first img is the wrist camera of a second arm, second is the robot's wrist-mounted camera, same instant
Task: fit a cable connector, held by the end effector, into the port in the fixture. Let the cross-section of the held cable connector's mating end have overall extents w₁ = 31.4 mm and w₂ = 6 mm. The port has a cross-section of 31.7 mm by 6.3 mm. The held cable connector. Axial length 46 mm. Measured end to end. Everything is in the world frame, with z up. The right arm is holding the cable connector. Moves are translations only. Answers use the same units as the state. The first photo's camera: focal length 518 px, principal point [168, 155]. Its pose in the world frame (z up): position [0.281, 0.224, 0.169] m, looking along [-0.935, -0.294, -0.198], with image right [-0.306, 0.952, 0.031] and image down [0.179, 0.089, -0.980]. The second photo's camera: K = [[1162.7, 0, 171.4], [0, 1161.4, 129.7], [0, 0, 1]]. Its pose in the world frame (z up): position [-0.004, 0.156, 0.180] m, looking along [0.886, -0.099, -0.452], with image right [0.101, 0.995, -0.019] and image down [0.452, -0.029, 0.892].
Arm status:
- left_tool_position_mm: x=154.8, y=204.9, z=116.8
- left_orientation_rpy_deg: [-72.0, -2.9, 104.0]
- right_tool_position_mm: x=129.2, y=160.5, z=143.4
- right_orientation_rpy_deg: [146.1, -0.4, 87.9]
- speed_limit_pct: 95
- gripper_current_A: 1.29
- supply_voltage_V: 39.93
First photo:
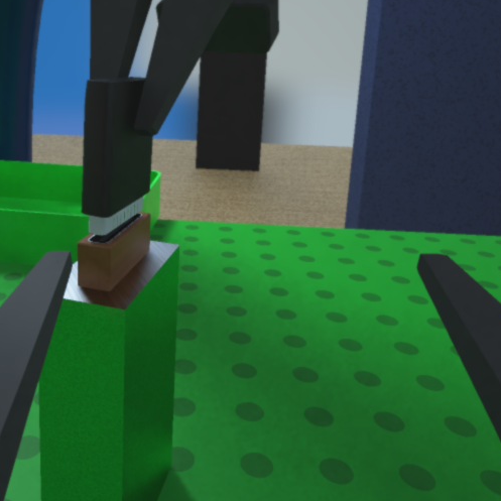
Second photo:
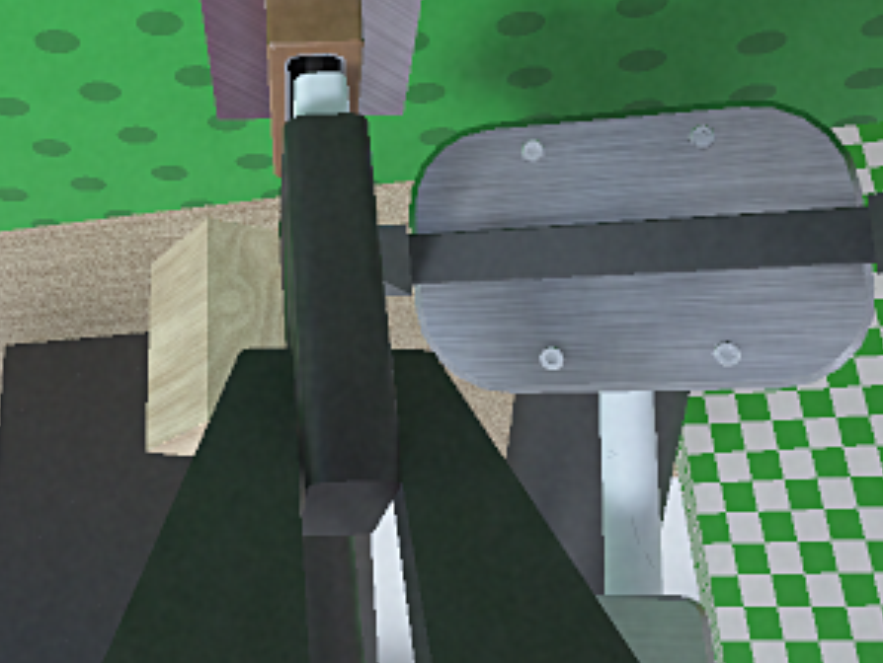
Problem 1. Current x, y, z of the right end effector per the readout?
x=129.2, y=160.5, z=143.4
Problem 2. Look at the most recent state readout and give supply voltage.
39.93 V
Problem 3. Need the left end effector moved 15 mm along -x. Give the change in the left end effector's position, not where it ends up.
x=-15.0, y=0.0, z=0.0
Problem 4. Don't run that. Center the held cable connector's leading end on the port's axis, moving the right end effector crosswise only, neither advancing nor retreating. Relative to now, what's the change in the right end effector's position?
x=0.1, y=-0.1, z=0.0
